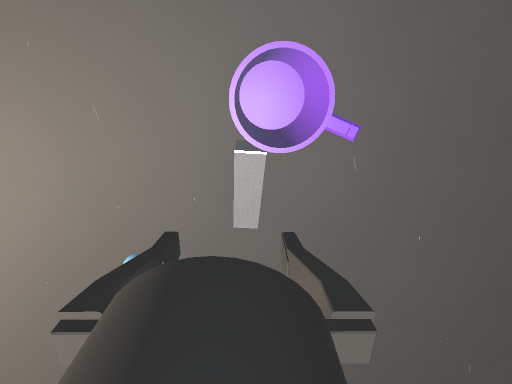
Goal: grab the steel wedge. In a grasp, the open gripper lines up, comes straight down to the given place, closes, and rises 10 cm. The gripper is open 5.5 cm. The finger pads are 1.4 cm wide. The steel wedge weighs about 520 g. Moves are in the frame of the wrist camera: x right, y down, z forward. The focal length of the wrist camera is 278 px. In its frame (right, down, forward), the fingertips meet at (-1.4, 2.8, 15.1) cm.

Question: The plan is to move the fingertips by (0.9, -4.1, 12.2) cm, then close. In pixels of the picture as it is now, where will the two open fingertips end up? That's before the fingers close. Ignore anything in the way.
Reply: (223, 178) and (279, 179)

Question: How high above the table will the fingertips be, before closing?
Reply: 1.7 cm

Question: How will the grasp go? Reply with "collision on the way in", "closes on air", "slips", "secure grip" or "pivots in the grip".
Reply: secure grip

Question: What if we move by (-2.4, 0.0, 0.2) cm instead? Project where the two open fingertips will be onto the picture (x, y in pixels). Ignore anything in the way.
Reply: (136, 242) and (236, 243)

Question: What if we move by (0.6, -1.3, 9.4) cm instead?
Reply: (215, 208) and (277, 208)

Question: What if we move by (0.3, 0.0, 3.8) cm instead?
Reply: (199, 232) and (279, 233)

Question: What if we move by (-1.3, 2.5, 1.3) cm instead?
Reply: (164, 281) and (257, 281)
